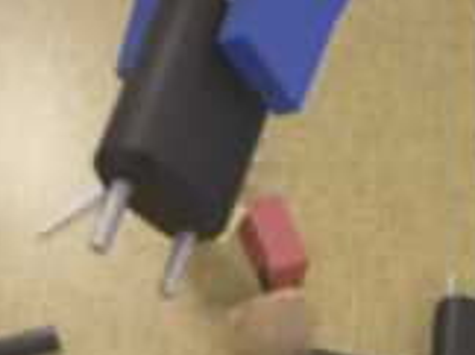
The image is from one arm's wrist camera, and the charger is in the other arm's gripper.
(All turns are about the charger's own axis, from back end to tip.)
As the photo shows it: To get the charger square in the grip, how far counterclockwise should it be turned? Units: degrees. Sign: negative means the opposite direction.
-13
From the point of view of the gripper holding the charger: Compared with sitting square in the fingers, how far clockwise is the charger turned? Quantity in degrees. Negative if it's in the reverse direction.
13
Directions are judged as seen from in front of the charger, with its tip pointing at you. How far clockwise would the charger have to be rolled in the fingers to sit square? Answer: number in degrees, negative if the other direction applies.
13
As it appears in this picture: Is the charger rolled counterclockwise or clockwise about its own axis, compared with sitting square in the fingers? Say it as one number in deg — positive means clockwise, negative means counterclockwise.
-13
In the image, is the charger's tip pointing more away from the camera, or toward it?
Toward
